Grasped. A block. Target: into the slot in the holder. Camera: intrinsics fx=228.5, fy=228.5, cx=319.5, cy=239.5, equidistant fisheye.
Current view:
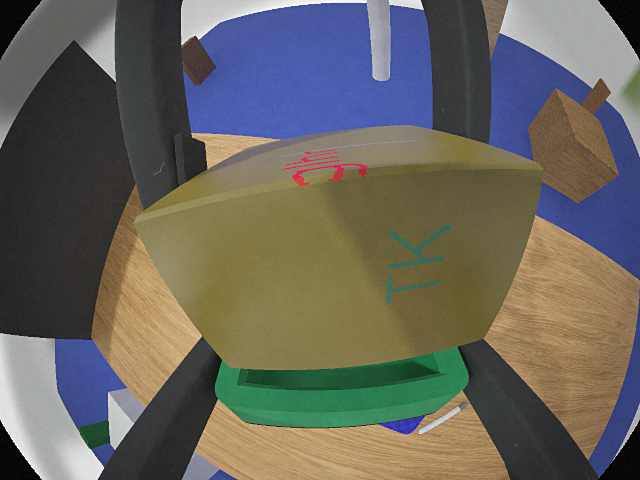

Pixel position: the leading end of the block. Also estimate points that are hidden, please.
(348, 277)
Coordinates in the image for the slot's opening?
(340, 308)
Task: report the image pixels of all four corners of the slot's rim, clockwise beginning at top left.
(272, 261), (396, 259), (442, 370), (244, 380)
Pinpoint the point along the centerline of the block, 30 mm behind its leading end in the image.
(335, 172)
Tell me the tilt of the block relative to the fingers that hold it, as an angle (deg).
13.2°
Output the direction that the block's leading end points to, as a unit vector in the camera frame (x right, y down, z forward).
[0.16, 0.85, 0.51]
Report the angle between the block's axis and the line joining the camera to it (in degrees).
48.9°
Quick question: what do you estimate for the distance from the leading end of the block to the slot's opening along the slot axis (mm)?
23.3 mm
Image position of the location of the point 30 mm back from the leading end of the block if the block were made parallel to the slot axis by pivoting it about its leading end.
(355, 170)
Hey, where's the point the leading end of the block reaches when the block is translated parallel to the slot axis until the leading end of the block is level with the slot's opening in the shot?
(344, 328)
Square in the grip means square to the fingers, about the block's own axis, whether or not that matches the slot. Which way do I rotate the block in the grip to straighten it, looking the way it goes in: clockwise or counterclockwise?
counterclockwise
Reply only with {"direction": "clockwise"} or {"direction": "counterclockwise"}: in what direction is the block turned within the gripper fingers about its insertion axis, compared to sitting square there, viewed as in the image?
{"direction": "clockwise"}
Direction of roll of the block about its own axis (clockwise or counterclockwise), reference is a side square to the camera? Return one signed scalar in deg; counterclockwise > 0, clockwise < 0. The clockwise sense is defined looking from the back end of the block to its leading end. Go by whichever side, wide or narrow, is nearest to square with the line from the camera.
0.8
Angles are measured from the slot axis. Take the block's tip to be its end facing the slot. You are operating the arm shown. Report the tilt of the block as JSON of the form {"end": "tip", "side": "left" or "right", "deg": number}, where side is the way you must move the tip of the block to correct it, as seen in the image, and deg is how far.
{"end": "tip", "side": "left", "deg": 8.2}
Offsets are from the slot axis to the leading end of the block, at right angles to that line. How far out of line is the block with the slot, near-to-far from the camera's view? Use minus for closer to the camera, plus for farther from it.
-9.2 mm
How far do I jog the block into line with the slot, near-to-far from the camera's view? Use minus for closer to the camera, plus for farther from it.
+9.2 mm
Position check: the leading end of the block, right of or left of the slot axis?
right
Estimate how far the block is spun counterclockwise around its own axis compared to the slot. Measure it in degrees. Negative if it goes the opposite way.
-1.3
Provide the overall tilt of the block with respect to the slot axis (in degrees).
8.3°
